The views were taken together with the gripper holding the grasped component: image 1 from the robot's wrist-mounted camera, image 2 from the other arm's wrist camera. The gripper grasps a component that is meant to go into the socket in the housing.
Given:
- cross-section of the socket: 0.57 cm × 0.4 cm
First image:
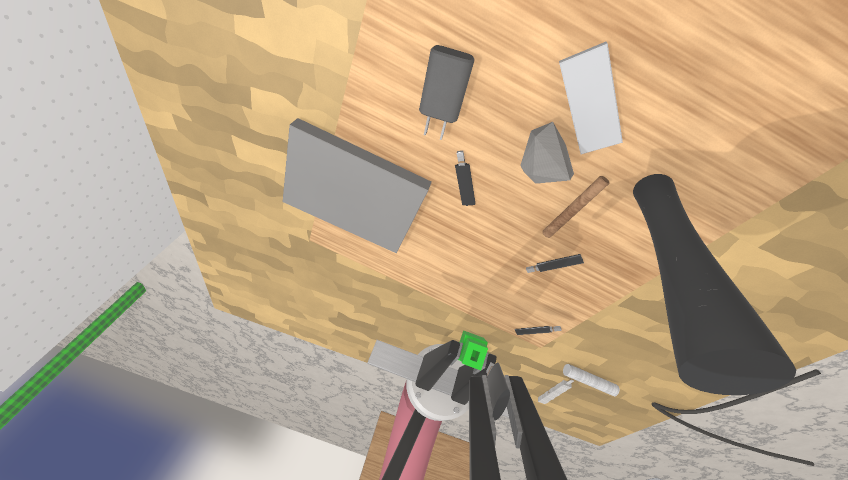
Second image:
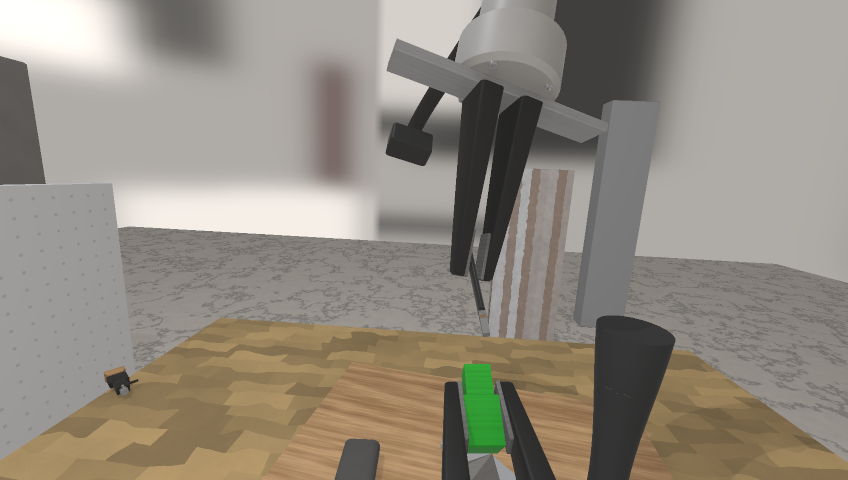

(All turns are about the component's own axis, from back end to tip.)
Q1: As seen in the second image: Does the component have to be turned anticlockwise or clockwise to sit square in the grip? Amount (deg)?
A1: Clockwise, 28 deg
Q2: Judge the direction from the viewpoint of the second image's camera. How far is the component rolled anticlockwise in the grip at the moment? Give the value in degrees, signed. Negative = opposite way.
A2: +28
